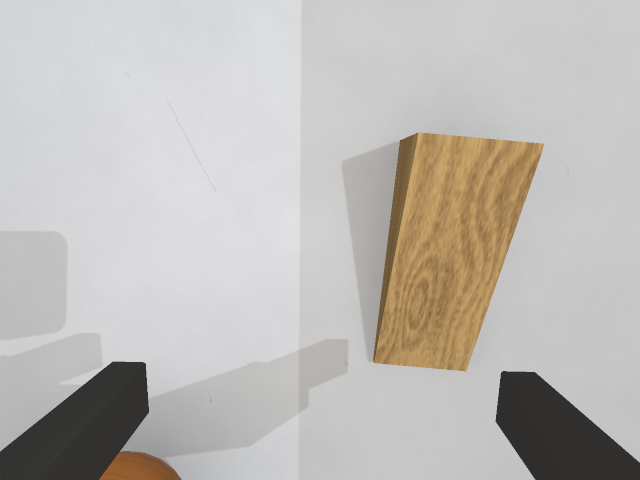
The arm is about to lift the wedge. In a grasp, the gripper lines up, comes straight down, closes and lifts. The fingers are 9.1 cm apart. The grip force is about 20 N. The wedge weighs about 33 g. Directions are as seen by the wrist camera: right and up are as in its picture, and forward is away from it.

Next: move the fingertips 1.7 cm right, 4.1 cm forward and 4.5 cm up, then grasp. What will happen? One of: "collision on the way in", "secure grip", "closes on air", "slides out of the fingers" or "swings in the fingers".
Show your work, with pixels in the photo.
Open fingertips: (244, 222) and (491, 227)
Their height above the table: 0.9 cm
Way in: a finger hits the wedge at (521, 211).
Answer: collision on the way in

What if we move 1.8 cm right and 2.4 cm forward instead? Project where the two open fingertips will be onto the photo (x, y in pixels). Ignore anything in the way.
(236, 359) and (517, 366)

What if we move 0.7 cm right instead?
(174, 388) and (525, 397)
